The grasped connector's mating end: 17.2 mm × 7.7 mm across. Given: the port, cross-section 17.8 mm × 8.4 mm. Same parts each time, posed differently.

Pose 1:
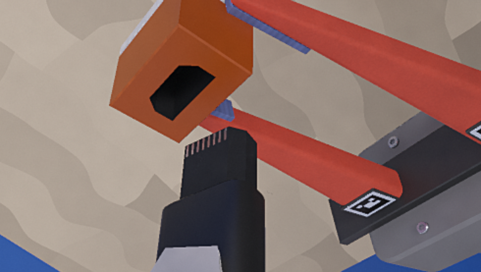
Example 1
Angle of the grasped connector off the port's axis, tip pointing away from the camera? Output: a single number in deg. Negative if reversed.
1

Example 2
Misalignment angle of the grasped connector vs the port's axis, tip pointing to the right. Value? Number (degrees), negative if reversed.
0

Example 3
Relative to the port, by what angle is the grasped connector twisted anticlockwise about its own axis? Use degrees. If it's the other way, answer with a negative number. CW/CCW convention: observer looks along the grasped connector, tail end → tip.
-18

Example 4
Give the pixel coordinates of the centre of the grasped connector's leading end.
[216, 145]

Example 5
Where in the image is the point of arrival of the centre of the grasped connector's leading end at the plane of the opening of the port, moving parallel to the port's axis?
[218, 109]

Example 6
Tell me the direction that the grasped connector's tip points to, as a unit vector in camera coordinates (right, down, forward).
[0.01, -0.82, 0.58]

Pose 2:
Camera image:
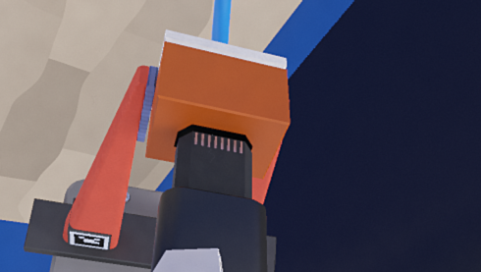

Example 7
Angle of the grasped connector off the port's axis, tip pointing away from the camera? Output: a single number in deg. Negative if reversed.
0

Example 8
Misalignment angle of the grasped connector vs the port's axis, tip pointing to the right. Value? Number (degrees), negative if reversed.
0

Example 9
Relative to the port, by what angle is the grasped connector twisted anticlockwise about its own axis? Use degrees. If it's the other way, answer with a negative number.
0

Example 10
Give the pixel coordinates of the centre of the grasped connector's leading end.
[215, 147]

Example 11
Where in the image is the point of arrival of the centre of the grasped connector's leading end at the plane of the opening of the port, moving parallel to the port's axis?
[215, 142]

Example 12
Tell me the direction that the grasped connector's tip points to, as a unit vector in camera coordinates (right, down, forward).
[0.00, -0.83, 0.56]

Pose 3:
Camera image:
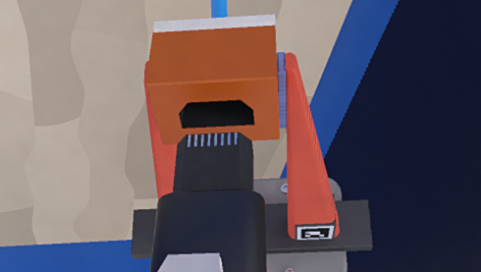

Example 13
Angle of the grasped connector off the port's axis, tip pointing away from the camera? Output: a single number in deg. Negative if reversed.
0

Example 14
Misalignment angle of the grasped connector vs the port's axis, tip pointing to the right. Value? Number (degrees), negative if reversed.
0

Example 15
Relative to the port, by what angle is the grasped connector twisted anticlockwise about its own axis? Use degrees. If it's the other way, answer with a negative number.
0

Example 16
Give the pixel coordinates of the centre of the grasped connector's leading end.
[214, 144]

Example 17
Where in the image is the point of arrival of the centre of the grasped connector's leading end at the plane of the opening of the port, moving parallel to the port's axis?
[216, 114]

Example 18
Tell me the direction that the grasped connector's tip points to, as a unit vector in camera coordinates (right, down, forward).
[0.00, -0.83, 0.55]

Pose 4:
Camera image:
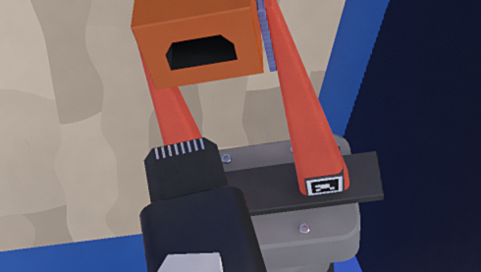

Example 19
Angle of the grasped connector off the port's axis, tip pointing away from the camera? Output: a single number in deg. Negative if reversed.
5

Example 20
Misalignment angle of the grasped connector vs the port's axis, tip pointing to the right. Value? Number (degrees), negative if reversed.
-11

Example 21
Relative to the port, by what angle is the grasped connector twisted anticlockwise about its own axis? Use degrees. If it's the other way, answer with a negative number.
-6

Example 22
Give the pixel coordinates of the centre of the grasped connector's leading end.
[181, 154]

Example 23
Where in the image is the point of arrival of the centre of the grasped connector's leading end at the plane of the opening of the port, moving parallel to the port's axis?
[185, 68]

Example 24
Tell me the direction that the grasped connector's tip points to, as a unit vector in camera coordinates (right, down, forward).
[-0.22, -0.77, 0.60]

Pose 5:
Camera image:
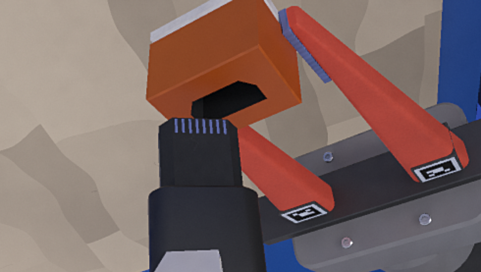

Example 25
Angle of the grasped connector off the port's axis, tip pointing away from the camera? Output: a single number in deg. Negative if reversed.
-6

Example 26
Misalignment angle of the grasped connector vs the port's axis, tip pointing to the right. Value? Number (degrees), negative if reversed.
-4

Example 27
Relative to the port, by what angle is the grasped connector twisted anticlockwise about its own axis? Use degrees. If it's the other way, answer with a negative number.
-41

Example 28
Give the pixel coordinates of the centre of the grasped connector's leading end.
[198, 128]

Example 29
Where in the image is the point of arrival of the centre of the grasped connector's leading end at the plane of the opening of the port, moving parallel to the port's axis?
[198, 98]

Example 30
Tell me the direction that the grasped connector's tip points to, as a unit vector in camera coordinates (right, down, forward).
[-0.09, -0.91, 0.41]

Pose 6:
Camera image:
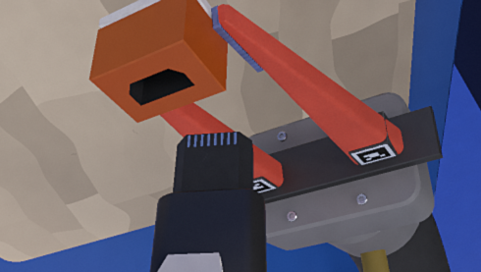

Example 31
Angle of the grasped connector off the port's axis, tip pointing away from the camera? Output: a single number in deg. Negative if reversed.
6

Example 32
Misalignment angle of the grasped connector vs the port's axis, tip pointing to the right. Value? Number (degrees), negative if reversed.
0

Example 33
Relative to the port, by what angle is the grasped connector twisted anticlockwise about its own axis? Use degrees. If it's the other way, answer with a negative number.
-23

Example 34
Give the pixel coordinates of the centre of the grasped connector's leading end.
[214, 144]

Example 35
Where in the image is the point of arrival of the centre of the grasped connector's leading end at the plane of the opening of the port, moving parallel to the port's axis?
[218, 60]

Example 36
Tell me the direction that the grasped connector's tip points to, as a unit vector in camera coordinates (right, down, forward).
[0.00, -0.83, 0.55]

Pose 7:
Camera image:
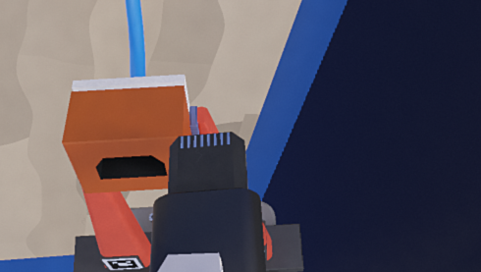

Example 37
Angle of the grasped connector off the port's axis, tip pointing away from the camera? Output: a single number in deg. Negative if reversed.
0

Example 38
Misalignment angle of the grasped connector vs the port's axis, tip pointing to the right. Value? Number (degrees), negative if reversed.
0

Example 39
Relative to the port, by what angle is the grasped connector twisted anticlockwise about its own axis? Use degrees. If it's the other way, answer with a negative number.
2

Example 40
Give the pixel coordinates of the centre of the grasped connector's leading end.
[207, 144]

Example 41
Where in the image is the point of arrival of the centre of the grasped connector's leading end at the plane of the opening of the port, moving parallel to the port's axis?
[207, 120]

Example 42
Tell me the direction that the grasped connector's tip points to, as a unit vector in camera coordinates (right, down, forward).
[-0.05, -0.83, 0.56]

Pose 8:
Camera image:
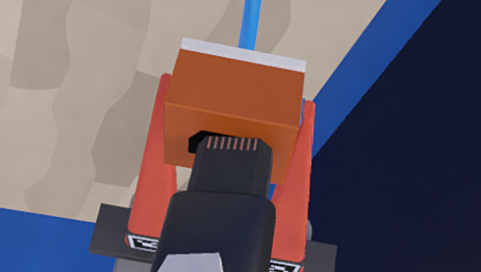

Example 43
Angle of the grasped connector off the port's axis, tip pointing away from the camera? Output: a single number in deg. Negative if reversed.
0

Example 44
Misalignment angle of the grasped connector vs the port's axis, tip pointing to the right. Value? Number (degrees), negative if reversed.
1

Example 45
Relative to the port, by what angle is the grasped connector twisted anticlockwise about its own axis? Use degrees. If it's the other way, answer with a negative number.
12

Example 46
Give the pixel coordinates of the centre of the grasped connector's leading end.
[235, 148]

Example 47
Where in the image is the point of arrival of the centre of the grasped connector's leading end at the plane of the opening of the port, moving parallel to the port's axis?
[235, 147]

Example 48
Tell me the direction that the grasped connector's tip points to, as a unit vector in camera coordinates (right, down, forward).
[0.13, -0.81, 0.57]
